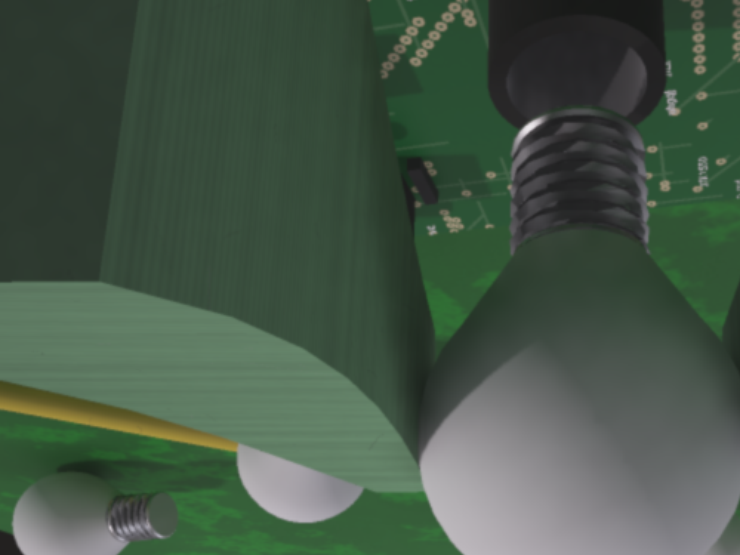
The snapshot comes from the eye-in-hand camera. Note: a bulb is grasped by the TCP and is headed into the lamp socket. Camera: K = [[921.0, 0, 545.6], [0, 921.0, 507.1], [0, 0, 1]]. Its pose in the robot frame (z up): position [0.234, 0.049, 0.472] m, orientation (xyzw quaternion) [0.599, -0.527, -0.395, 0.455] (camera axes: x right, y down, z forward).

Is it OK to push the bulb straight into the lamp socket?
Yes. It's lined up and straight, so guide it straight in.

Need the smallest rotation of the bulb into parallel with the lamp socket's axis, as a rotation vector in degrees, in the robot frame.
[0, 0, 0]
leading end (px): [577, 147]
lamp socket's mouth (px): [576, 85]
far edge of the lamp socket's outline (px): [577, 131]
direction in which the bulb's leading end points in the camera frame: [-0.01, -0.96, 0.27]
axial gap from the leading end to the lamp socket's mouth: 0.0076 m
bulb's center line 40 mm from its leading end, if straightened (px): [584, 523]
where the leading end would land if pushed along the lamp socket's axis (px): [576, 85]
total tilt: 0 degrees
